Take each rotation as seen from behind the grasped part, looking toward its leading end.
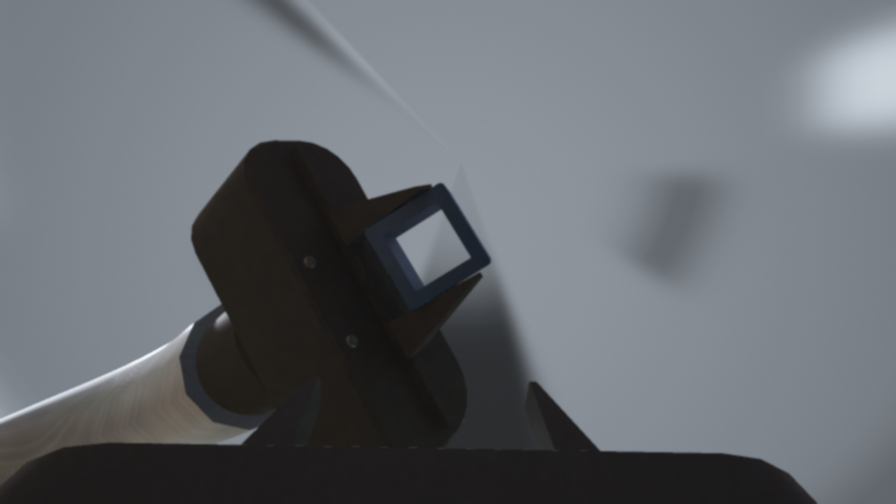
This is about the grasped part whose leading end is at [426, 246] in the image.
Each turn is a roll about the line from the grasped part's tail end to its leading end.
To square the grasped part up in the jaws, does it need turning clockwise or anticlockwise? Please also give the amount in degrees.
Anticlockwise, 2 degrees
